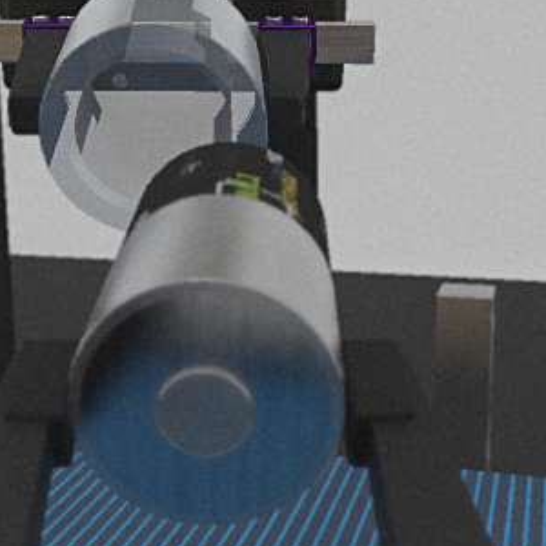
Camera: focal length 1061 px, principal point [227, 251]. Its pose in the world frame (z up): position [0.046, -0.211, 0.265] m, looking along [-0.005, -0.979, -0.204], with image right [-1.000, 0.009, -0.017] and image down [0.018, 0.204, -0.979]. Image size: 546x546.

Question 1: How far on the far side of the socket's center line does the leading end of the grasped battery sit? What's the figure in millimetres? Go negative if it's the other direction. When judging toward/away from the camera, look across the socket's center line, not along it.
-2.9
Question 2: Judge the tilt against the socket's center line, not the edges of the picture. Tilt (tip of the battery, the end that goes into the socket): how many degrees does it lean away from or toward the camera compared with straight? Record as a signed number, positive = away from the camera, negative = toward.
7.5°
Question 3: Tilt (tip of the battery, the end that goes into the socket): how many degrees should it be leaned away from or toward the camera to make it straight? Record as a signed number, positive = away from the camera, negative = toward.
-7.5°
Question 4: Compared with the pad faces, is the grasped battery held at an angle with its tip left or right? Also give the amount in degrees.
Right, 3.7°
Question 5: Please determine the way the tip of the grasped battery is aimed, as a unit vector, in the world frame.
[-0.06, -0.99, 0.15]
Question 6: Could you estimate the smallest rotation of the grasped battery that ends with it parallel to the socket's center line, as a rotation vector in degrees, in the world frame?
[-8, 1, 3]
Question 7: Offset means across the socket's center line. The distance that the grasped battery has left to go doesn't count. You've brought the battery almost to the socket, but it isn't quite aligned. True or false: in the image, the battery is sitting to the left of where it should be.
False
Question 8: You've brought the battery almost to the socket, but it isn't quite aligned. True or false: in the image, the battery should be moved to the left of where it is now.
True
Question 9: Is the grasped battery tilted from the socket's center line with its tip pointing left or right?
Right
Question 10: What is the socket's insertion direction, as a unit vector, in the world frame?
[0.00, -0.96, 0.29]
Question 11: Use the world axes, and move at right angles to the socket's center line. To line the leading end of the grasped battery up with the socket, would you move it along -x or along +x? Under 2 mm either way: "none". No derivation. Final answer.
+x
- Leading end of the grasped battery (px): [230, 234]
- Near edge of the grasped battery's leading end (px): [237, 141]
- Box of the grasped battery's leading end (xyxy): [135, 141, 326, 321]
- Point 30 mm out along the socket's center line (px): [145, 195]
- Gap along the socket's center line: 49.9 mm
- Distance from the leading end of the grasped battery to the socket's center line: 15.8 mm
